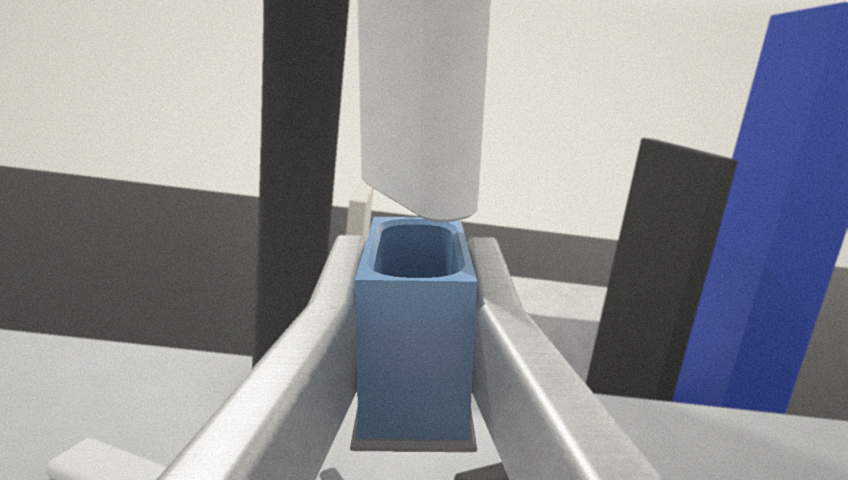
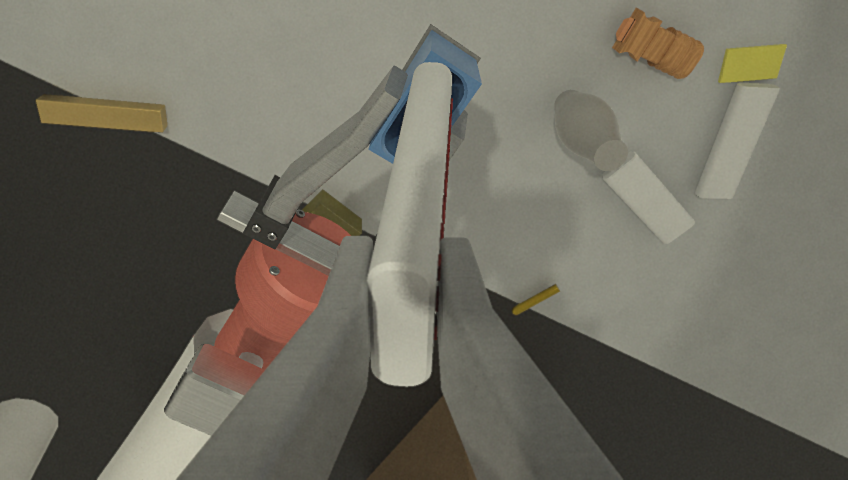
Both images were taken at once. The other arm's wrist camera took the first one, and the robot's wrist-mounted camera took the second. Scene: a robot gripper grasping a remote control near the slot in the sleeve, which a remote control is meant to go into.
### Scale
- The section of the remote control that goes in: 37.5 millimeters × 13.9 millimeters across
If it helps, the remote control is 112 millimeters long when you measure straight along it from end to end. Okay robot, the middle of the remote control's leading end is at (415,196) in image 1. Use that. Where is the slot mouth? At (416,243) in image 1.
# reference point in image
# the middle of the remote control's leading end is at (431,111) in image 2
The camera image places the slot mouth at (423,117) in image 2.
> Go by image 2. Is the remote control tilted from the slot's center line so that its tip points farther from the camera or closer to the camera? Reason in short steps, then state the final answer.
Tip at (431,111)
50 mm back along its center line: (421,181)
If it were straight, that would be at (430,167)
The difference has a component of 14.2 px farther from the camera
At about 3.04 px/mm, that's 14.2 / 3.04 = 4.7 mm
Its rear end leans asin(4.7 / 50) = 5° that way, so its tip points closer to the camera
Answer: Closer

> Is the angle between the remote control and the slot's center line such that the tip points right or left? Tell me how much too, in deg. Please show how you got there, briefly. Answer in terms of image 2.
Tip at (431,111)
50 mm back along its center line: (421,181)
If it were straight, that would be at (430,167)
The difference has a component of 8.5 px left
At about 3.35 px/mm, that's 8.5 / 3.35 = 2.5 mm
Its rear end leans asin(2.5 / 50) = 3° that way, so its tip points right
Answer: Right, 3°

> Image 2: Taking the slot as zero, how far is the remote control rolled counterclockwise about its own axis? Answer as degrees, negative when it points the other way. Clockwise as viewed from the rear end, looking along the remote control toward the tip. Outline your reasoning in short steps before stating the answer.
Across its tip, its midline runs from (415,110) to (447,111)
Matched to the slot, that would run from (418,102) to (444,119)
So it's rolled about 31° counterclockwise
Answer: 31

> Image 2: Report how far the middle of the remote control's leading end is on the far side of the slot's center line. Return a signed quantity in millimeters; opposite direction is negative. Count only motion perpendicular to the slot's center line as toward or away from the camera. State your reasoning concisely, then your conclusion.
Image 2: tip at (431,111), slot at (423,117)
Image 1: tip at (415,196), slot at (416,243)
Let g be the gap along the axis, d the offset away from image 2's camera, and s the offset to the right in image 2
s ≈ 3.1 mm
In image 2 it looks -2.6 mm out along the axis: 0.34 g + 0.94 d - 0.02 s = -2.6
In image 1 it looks 11.0 mm out along the axis: 0.95 g - 0.26 d + 0.15 s = 11.0
Solving: g = 9.4 mm, d = -6.1 mm
Answer: -6.1
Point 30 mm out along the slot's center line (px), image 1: (418,108)
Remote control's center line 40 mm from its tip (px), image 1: (418,11)
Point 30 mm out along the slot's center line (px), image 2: (421,147)
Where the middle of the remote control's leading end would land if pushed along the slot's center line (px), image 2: (431,102)
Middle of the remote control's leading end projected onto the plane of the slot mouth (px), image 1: (414,235)

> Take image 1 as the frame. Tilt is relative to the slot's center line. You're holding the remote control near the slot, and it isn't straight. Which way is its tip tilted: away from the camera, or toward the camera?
away

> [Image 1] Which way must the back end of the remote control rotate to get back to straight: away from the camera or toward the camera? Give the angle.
Away from the camera, 6°
